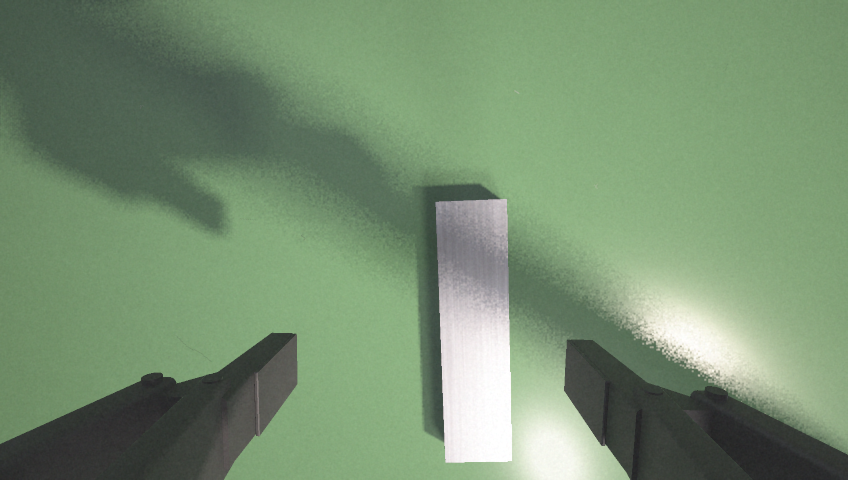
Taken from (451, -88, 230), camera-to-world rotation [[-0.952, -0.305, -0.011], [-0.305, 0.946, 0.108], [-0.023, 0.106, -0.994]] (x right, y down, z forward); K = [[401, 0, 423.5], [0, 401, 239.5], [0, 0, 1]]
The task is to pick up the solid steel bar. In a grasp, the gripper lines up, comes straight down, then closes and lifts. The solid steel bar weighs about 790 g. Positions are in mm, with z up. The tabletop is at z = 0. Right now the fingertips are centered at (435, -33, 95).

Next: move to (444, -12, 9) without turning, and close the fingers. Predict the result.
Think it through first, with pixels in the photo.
Open fingertips: (323, 327) and (488, 331)
Their height above the table: 9 mm
Way in: a finger hits the solid steel bar at (491, 320).
Answer: A finger hits the solid steel bar on the way in.
